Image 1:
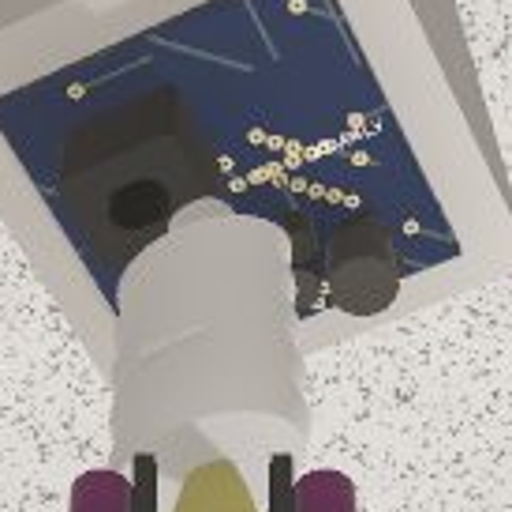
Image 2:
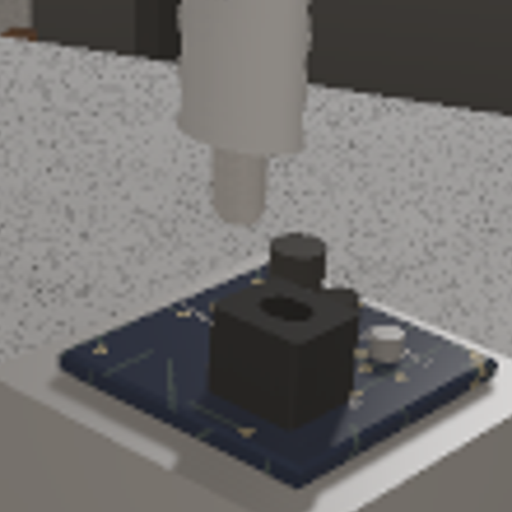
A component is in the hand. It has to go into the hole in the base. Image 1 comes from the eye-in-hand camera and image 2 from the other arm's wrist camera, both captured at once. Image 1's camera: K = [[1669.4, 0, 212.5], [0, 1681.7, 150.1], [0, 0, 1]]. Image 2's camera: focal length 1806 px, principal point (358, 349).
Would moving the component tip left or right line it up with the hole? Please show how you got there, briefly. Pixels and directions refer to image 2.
Tip at (238, 217), hole at (286, 308)
Gap along the axis ≈ 9.0 mm
Pushed straight in, it lands at (233, 288)
Its miss has a component of 54.1 px left
Scale that way ≈ 8.61 px/mm
Offset = 54.1 / 8.61 = 6.3 mm
=> Right
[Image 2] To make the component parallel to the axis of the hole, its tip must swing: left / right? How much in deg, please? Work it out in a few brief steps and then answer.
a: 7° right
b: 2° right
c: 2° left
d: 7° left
Tip at (238, 217)
20 mm back along its center line: (243, 49)
If it were straight, that would be at (248, 50)
The difference has a component of 5.4 px left
At about 9.12 px/mm, that's 5.4 / 9.12 = 0.6 mm
Its rear end leans asin(0.6 / 20) = 2° that way, so its tip points right
=> c
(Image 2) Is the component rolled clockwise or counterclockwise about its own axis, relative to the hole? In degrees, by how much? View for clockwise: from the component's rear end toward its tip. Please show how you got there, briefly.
Across its tip, its midline runs from (221, 212) to (254, 223)
Matched to the hole, that would run from (221, 211) to (254, 224)
So it's rolled about 1° counterclockwise
=> Counterclockwise, 1°
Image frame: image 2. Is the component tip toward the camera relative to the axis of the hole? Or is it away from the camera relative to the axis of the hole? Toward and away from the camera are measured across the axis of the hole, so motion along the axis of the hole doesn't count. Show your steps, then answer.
Image 2: tip at (238, 217), hole at (286, 308)
Image 1: tip at (202, 217), hole at (138, 204)
Let g be the gap along the axis, d the offset away from image 2's camera, and s the offset to the right in image 2
s ≈ -6.3 mm
In image 2 it looks 10.0 mm out along the axis: 0.9 g + 0.44 d + 0.01 s = 10.0
In image 1 it looks 6.1 mm across the axis (right is positive): 0.95 d - 0.32 s = 6.1
Solving: g = 9.1 mm, d = 4.3 mm
=> Away
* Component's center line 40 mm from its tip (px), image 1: (209, 489)
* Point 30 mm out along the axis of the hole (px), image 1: (122, 385)
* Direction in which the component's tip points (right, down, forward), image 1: [-0.02, -0.46, 0.89]
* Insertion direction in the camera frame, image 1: [0.01, -0.48, 0.88]
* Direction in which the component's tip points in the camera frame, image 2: [-0.06, 0.89, 0.45]
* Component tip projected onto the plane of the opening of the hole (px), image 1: (203, 170)
